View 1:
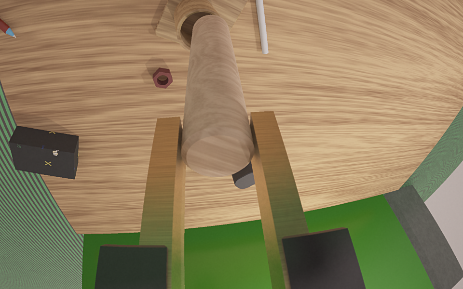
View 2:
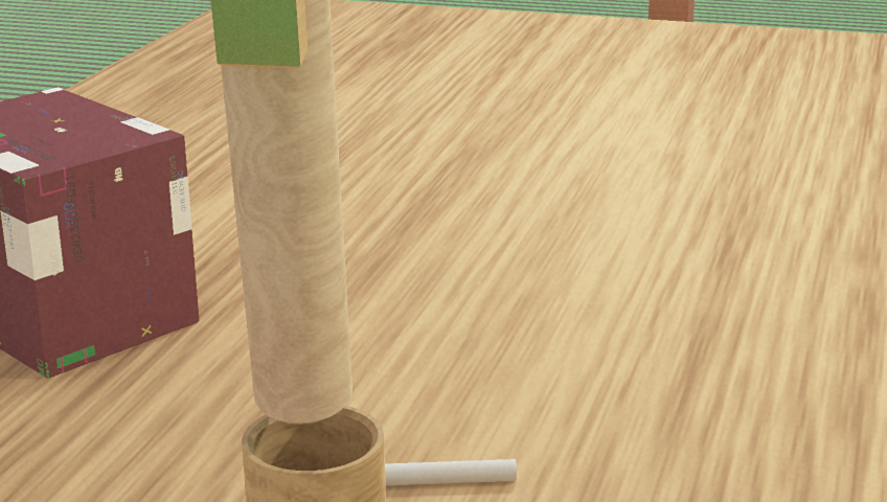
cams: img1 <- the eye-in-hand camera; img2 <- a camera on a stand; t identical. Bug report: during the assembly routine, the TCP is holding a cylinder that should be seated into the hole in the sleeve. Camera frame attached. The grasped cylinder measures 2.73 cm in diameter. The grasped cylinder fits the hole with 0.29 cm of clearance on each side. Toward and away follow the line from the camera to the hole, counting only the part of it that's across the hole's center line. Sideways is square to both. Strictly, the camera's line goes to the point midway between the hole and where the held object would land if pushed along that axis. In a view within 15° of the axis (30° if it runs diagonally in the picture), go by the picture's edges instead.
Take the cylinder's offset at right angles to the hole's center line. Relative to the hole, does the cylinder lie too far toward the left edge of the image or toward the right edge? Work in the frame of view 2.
It lies too far toward the left edge.

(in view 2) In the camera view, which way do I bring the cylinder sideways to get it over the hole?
To the right

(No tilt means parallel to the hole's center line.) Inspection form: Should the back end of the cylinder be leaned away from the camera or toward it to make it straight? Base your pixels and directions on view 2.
The back end should be leaned 9° away from the camera.

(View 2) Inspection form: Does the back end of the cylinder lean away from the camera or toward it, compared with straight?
The back end leans 9° toward the camera.

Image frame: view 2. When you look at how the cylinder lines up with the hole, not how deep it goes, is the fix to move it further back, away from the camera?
No

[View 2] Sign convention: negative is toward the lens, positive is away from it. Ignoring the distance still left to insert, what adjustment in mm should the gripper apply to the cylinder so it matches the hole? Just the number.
-6.8

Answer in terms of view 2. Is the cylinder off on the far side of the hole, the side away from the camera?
Yes
